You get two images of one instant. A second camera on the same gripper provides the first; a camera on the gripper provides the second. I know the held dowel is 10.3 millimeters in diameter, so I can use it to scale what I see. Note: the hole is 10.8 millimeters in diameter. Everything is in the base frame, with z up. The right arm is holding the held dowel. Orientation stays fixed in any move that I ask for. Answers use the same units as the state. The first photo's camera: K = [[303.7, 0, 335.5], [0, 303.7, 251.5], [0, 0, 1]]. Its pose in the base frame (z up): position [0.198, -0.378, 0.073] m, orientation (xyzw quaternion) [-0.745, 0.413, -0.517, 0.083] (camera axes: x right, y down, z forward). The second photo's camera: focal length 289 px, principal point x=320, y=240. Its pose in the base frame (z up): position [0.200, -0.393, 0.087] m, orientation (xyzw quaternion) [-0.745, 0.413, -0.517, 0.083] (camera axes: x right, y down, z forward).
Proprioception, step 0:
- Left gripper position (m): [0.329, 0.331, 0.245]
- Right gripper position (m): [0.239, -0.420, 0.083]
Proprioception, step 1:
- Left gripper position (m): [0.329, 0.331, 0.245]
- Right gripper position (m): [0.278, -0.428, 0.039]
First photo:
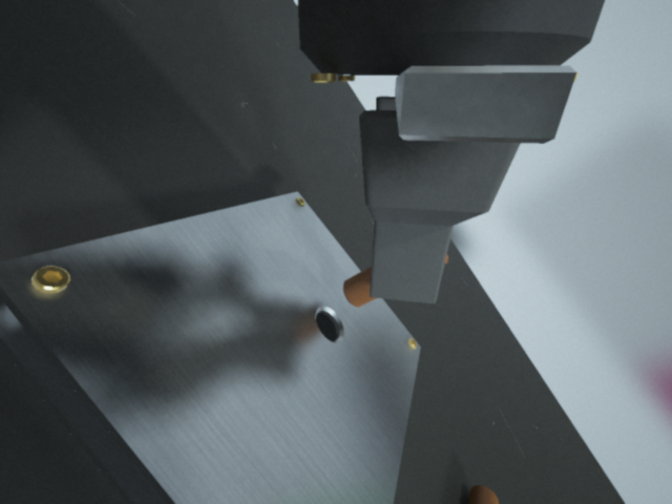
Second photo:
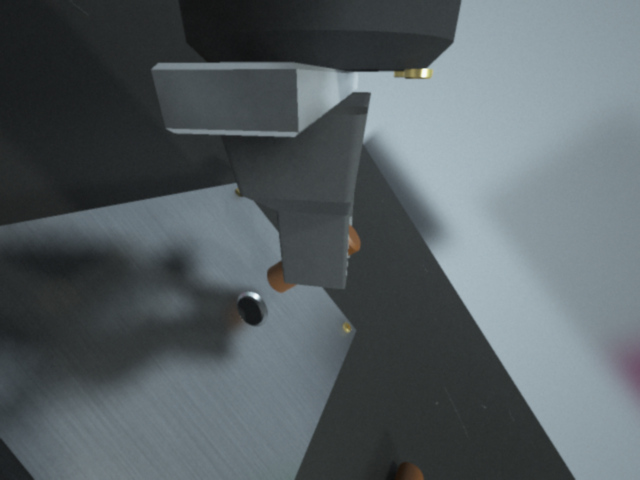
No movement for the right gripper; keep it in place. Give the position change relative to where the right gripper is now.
[0.000, 0.000, 0.000]
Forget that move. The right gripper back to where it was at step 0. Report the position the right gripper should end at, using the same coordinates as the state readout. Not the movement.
[0.239, -0.420, 0.083]
